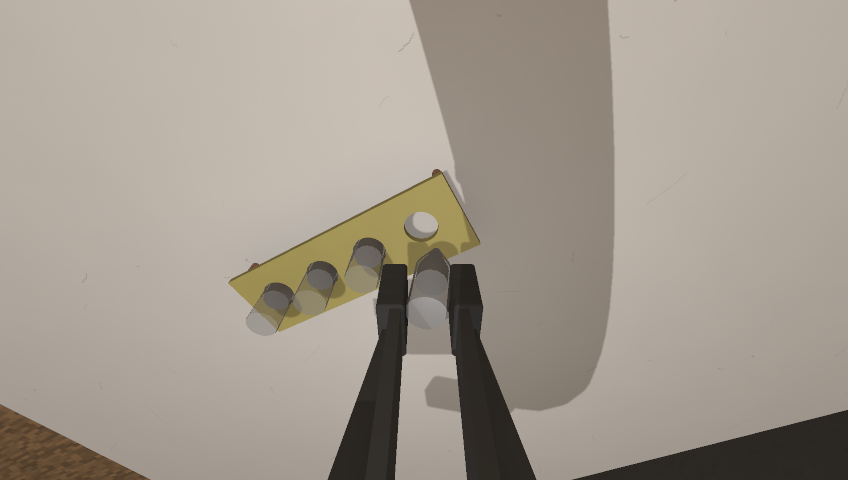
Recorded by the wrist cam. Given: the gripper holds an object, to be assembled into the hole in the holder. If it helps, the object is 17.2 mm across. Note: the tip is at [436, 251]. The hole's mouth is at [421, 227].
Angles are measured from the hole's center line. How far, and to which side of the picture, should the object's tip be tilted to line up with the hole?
5° to the left
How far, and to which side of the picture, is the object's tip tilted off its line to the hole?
5° to the right
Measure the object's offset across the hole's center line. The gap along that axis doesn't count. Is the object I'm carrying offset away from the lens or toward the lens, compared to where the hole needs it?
It's offset away from the lens.
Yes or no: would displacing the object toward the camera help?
Yes
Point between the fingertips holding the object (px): [428, 288]
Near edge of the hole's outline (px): [421, 211]
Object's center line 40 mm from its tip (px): [427, 304]
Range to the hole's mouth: 18.5 cm
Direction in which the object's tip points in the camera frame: [0.12, -0.52, 0.85]
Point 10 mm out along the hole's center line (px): [420, 237]
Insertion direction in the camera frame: [0.02, -0.52, 0.85]
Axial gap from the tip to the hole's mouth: 12.3 mm
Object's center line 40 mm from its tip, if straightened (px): [437, 304]
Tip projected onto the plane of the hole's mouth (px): [436, 238]
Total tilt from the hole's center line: 5 degrees
